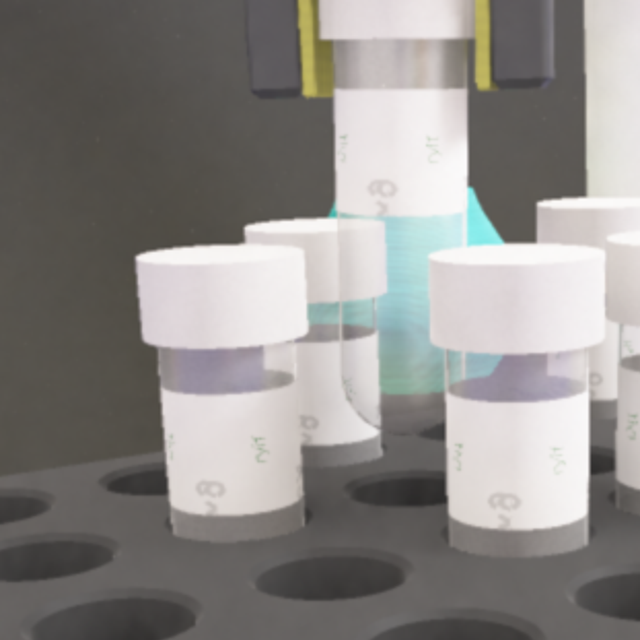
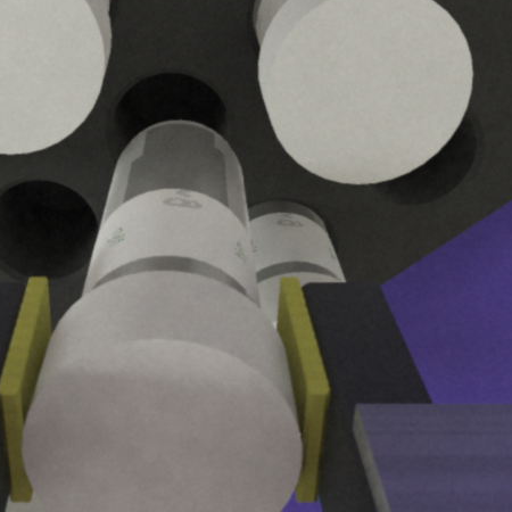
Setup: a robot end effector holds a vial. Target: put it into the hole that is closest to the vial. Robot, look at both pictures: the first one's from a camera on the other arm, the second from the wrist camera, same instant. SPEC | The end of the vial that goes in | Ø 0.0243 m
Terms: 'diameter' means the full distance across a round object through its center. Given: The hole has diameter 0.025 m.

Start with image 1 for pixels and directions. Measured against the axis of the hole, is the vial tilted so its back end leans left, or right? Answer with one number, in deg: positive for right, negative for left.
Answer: +1
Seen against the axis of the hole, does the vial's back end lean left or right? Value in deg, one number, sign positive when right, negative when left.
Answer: +1
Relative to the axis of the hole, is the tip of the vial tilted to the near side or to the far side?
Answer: far side
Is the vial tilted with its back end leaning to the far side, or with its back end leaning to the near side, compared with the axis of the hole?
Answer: near side
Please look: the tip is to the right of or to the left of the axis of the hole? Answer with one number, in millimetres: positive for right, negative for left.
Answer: -1.3
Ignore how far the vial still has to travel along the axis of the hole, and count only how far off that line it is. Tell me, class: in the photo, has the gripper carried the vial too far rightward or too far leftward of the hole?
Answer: It has carried it too far leftward.
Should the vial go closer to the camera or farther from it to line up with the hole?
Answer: Closer
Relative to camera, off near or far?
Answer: Far
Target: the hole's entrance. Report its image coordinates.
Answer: (411, 487)
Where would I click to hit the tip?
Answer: (403, 432)
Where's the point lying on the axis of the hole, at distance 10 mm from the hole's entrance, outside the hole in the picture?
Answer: (410, 438)
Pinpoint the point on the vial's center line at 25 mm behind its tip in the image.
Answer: (402, 305)
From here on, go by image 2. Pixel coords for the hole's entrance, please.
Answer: (170, 132)
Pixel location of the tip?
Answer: (179, 163)
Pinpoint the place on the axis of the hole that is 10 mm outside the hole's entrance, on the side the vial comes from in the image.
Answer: (170, 149)
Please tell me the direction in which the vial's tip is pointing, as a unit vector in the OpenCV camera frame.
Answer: [0.04, -0.43, 0.90]
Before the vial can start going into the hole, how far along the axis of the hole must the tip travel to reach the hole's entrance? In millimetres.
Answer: 10.6 mm
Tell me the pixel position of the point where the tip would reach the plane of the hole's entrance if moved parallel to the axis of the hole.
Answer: (179, 144)
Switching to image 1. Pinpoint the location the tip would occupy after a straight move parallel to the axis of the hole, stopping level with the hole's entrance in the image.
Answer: (404, 484)
